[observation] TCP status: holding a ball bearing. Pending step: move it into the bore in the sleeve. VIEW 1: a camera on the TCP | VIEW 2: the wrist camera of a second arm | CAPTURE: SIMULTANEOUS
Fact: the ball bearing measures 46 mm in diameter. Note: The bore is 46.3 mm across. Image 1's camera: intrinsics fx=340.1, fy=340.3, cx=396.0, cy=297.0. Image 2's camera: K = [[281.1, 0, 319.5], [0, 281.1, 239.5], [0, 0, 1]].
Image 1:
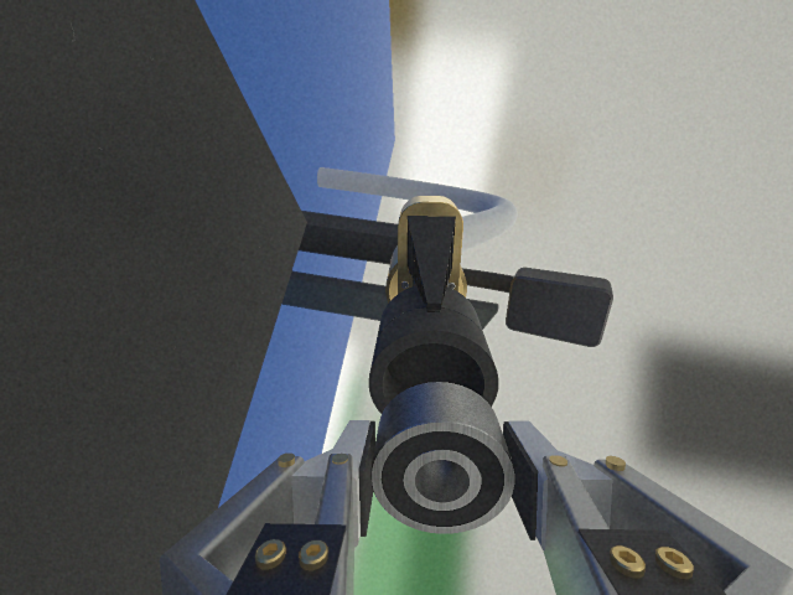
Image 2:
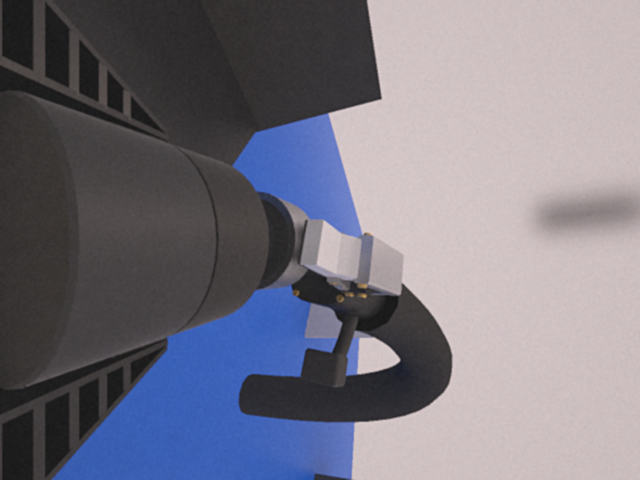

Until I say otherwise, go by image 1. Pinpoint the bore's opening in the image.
[432, 387]

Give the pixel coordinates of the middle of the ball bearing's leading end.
[438, 434]

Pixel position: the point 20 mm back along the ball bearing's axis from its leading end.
[441, 477]

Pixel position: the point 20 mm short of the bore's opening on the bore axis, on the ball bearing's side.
[435, 419]

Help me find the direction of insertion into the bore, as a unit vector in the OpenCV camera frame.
[0.05, -0.41, 0.91]

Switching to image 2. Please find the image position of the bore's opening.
[202, 239]

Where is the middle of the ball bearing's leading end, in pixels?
[251, 240]

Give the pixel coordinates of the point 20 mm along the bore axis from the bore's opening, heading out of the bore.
[238, 239]

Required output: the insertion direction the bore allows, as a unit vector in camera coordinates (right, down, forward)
[-0.41, 0.00, -0.91]

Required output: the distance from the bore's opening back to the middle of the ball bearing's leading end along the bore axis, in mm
28.0 mm

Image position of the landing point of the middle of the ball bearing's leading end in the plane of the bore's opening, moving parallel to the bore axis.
[204, 240]

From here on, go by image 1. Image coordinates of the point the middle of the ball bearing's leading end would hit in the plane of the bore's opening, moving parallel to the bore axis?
[434, 386]

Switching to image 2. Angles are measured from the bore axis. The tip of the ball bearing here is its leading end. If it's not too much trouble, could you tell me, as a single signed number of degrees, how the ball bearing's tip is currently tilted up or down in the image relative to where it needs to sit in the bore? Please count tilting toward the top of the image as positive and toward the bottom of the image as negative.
+6°

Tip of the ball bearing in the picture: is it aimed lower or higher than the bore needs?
higher

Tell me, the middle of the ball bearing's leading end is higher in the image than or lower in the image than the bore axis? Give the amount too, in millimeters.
lower, 0.1 mm

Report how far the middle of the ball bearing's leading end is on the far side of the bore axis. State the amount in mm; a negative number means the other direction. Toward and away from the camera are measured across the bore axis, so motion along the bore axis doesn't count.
-0.8
